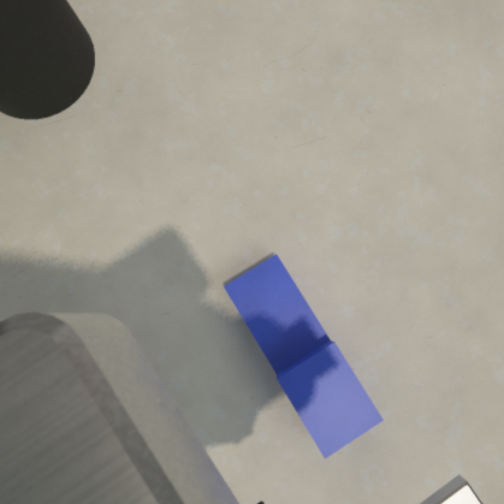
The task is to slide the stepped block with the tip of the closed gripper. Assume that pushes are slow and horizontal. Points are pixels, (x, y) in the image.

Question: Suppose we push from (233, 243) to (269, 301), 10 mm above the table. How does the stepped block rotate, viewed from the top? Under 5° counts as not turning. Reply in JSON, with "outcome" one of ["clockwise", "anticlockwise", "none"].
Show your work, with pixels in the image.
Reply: In the image, it goes mostly down.
The center of mass is at (308, 365).
The push's line passes through the center of mass.
Pushing down, through the center of mass, slides it with almost no turn.
Answer: {"outcome": "none"}
